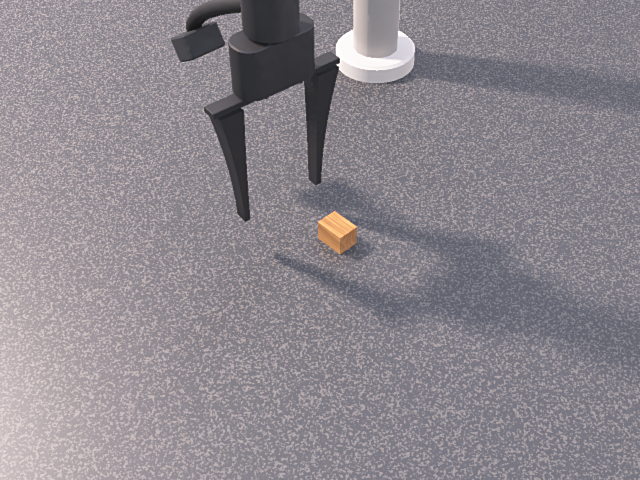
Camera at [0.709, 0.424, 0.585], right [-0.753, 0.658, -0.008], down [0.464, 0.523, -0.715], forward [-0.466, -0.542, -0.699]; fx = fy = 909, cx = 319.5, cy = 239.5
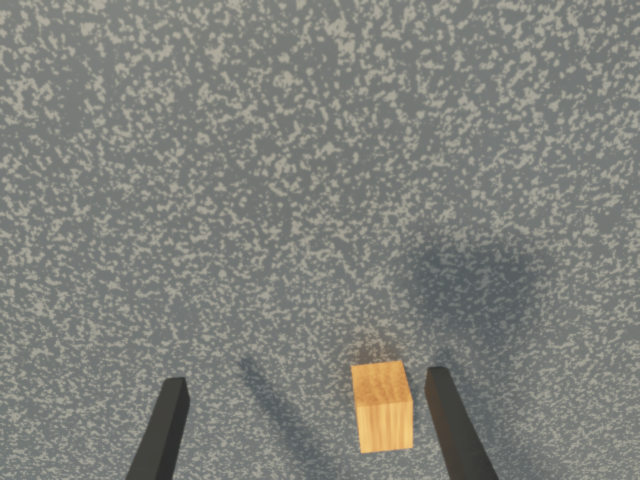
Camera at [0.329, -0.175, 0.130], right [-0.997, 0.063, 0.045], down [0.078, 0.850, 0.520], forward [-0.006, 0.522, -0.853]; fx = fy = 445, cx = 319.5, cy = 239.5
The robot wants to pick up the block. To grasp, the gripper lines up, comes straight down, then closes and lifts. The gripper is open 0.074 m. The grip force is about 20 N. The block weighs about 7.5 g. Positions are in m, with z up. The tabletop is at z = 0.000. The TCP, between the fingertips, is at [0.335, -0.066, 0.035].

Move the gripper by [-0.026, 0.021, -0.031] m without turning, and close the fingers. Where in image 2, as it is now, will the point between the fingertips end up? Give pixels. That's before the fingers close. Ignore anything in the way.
[377, 352]

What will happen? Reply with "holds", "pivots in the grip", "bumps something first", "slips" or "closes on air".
closes on air

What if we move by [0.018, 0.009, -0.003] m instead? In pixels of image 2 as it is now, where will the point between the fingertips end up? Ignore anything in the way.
[256, 397]
